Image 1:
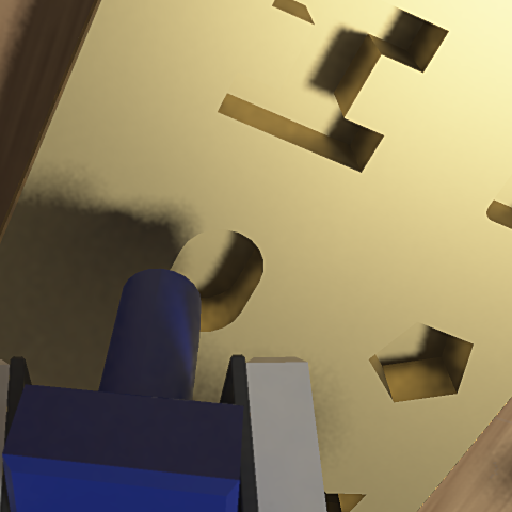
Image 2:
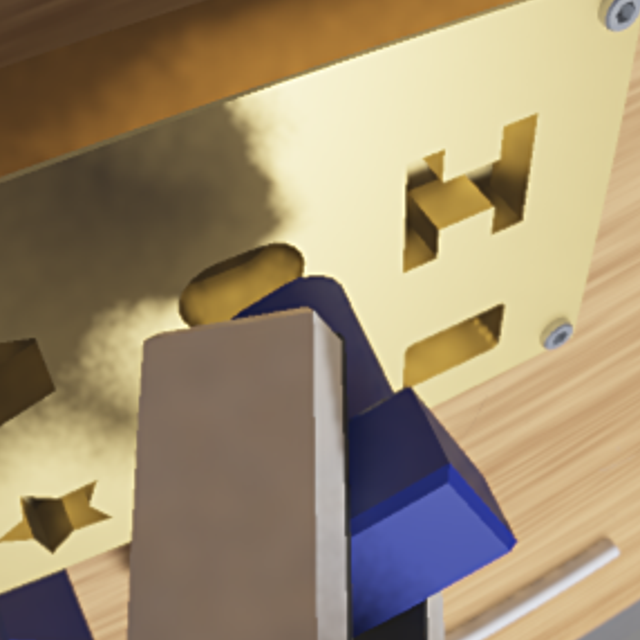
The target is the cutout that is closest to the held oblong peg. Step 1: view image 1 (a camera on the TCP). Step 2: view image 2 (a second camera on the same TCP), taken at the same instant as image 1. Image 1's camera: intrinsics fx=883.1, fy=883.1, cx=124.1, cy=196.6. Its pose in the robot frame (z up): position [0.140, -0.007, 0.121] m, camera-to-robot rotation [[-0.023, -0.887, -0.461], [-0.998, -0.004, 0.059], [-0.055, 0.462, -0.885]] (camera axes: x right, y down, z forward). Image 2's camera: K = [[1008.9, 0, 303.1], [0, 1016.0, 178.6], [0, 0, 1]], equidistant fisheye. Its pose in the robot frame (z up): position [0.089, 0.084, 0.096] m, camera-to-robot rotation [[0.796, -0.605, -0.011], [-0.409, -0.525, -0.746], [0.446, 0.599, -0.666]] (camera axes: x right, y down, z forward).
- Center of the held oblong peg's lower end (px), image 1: [161, 316]
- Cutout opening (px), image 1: [211, 282]
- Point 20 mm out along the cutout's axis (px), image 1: [216, 376]
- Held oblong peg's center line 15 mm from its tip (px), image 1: [144, 407]
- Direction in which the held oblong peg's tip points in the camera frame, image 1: [0.15, -0.56, 0.82]
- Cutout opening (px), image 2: [242, 287]
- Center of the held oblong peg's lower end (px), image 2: [283, 320]
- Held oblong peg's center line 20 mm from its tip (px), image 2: [344, 464]
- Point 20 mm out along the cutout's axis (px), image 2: [316, 408]
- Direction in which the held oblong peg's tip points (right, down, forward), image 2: [-0.31, -0.61, 0.73]
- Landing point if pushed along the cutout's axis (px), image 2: [237, 246]
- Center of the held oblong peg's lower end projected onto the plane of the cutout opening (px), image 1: [162, 262]
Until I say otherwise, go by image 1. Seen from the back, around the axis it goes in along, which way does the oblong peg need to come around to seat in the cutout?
Clockwise
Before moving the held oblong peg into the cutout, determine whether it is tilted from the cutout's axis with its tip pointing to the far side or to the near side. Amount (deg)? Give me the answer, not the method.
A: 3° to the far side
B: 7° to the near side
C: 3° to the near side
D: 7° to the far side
B
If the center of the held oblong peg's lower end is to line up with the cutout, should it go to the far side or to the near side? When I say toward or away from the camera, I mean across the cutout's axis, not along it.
Far side
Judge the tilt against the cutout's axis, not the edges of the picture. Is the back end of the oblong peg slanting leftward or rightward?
It slants leftward.
